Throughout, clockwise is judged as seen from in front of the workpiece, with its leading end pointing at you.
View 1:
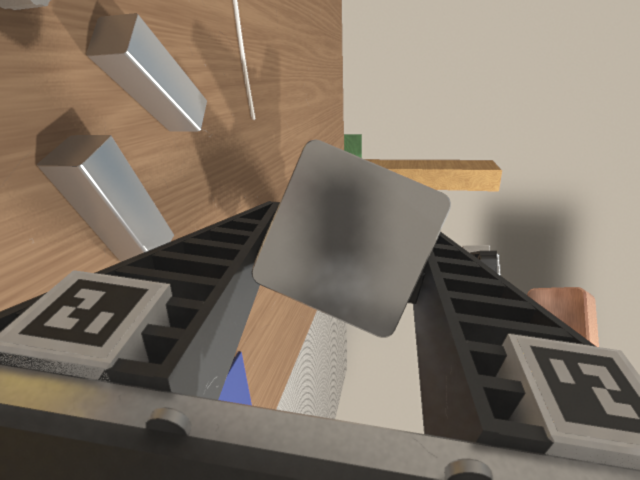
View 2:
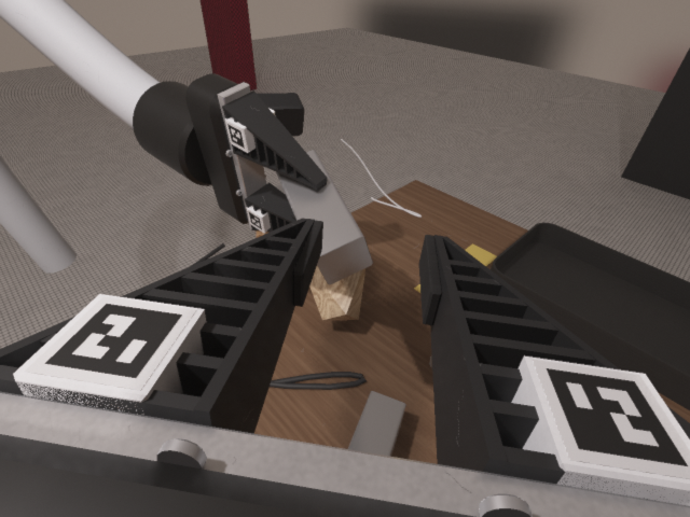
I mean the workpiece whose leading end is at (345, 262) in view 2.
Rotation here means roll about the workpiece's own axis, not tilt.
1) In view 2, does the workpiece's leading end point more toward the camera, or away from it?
toward
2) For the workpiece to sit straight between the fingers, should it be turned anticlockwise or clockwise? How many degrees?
16° clockwise
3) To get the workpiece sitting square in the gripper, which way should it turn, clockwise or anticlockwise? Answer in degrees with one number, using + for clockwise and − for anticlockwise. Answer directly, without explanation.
16
